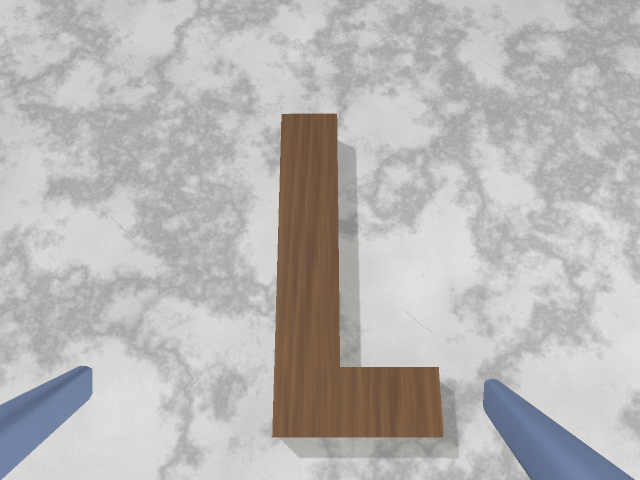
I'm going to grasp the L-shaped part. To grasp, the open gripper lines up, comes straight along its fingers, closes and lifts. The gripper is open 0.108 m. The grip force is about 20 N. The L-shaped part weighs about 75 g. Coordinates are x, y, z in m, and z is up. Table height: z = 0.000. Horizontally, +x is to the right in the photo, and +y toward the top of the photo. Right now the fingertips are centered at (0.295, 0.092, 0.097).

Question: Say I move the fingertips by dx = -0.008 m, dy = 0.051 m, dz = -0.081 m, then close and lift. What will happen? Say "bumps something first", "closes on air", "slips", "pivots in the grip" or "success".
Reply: success

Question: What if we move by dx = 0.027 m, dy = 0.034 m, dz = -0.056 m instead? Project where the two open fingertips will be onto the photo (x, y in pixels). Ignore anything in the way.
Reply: (230, 303) and (502, 311)

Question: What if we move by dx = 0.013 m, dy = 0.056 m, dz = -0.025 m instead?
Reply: (180, 223) and (484, 232)

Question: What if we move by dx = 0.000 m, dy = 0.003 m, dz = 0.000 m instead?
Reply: (94, 370) and (482, 383)

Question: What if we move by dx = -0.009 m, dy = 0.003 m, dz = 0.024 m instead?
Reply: (16, 359) and (474, 374)

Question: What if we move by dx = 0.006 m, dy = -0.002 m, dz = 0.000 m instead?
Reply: (114, 388) and (507, 401)

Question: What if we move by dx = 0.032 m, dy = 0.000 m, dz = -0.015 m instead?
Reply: (218, 385) and (576, 396)

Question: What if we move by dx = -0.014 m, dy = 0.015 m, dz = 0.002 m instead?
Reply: (47, 325) and (430, 337)
